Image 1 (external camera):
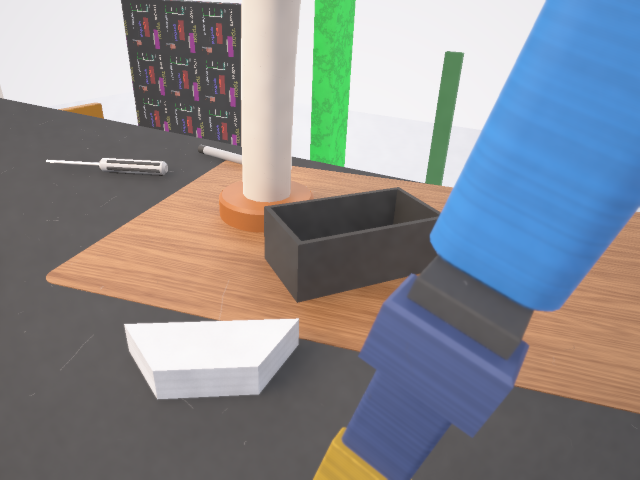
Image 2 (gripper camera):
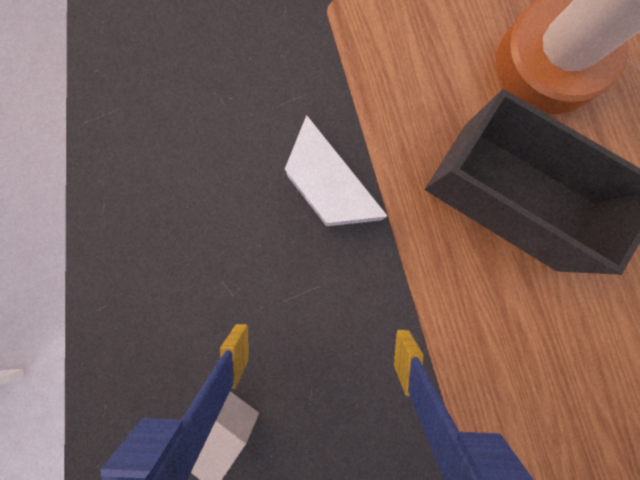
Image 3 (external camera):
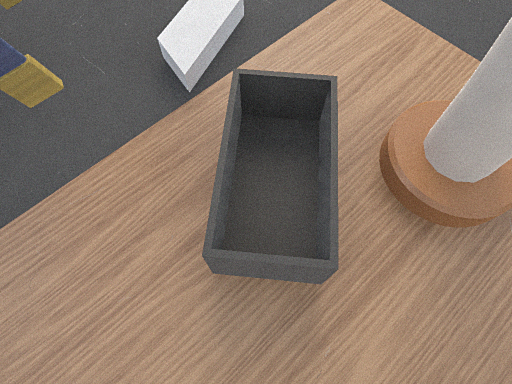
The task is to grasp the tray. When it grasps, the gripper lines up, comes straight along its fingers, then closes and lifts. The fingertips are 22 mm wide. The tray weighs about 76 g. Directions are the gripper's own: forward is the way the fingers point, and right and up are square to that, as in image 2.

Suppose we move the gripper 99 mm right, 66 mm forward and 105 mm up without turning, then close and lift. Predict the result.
It's held firmly, and lifts cleanly.
